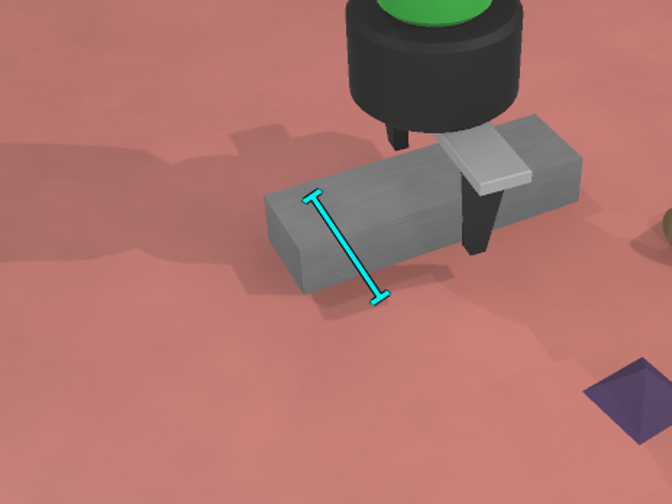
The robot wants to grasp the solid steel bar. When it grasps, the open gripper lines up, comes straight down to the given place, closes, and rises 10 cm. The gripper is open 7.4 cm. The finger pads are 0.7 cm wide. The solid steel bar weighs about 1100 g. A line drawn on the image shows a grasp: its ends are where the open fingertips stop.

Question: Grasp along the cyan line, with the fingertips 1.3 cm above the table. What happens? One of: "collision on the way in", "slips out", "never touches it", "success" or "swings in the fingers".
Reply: swings in the fingers
